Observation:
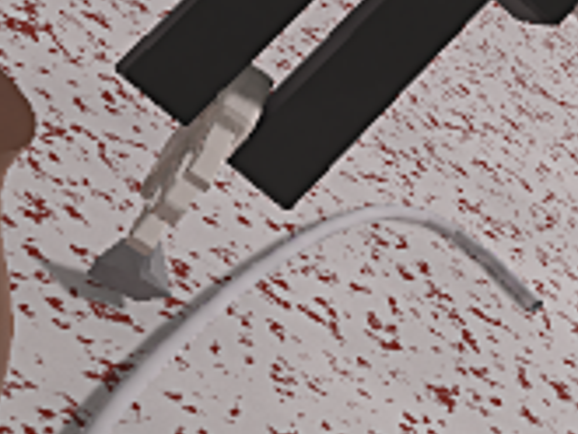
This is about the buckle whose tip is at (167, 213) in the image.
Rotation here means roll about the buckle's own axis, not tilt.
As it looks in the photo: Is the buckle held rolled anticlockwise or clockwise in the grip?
Anticlockwise
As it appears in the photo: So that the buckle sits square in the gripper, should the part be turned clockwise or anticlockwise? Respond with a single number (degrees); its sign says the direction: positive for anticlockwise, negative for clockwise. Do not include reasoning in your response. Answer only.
-6
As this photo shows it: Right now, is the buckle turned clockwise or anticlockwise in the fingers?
Anticlockwise
